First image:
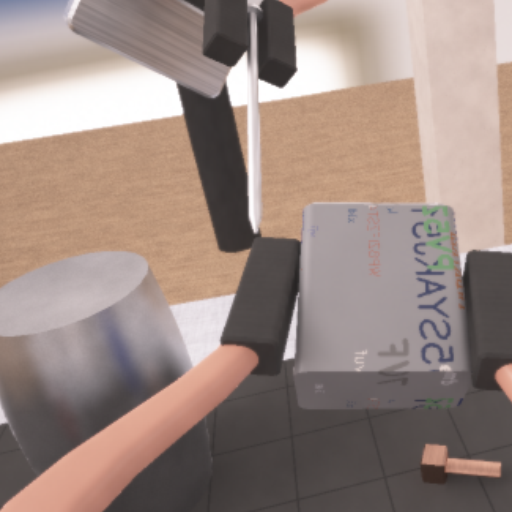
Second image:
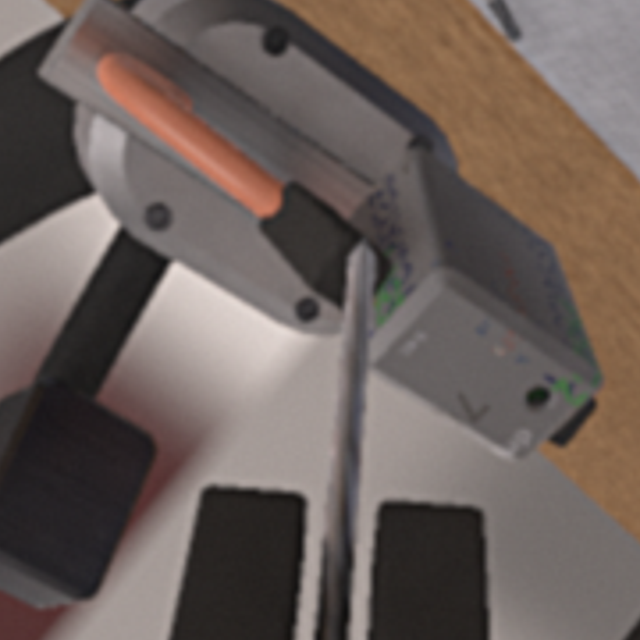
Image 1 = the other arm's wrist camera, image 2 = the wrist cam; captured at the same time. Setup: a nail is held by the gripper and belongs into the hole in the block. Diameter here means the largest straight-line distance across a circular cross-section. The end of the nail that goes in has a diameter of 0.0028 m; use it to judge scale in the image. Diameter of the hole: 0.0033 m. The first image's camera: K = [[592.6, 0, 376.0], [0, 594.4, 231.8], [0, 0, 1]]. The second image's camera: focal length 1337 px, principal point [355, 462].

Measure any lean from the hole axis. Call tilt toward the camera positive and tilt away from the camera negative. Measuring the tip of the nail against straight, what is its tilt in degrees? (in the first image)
-3°
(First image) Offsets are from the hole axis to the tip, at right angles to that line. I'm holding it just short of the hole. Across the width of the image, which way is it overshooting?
To the left.
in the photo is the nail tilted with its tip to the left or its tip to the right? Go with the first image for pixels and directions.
right
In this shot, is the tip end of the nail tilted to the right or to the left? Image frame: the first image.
It's tilted to the right.
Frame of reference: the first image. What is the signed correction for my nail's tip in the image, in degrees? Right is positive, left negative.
-6°
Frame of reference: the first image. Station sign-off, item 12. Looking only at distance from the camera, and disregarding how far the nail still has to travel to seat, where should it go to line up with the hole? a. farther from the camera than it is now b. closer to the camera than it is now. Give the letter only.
b
